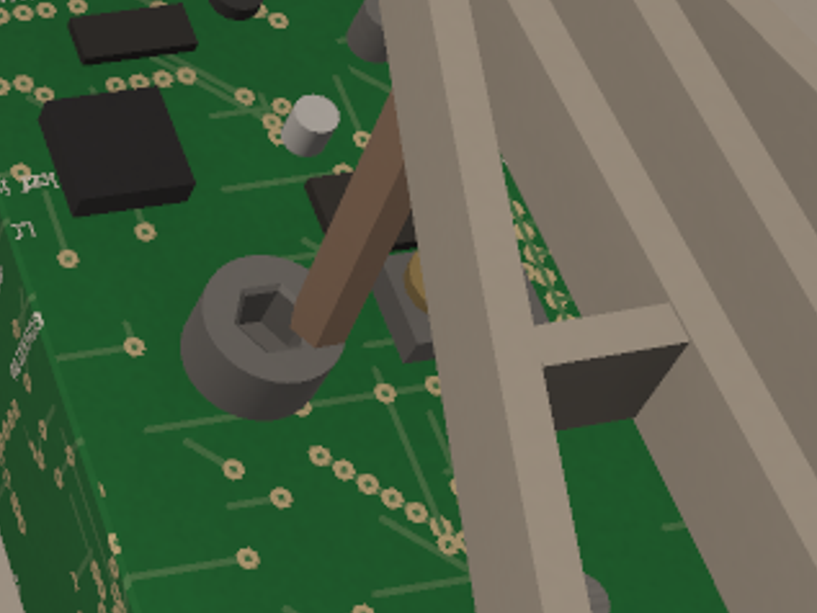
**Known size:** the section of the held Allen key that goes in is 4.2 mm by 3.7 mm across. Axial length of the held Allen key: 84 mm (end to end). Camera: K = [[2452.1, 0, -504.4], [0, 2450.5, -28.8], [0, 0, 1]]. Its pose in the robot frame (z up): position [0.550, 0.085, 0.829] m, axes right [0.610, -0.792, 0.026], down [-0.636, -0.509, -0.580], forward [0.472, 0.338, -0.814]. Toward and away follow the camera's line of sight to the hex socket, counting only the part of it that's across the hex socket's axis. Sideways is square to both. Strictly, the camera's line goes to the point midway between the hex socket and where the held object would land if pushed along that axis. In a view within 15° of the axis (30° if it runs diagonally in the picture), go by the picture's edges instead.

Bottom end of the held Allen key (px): [318, 324]
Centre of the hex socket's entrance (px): [274, 317]
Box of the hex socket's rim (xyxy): [241, 288, 307, 347]
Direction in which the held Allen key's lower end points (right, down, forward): [0.03, 0.61, 0.79]
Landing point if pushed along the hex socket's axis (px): [307, 342]
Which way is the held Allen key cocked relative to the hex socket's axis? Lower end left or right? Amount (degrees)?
4° right
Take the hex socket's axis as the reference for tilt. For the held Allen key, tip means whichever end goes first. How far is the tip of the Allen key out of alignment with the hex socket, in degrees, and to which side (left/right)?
4 degrees, right
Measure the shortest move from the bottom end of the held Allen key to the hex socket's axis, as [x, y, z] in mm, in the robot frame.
[0.2, 2.7, 0.0]
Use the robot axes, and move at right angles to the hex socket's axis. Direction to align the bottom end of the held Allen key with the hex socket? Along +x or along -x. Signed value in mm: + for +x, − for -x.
0.2
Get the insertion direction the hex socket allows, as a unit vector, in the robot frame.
[0.00, 0.00, -1.00]
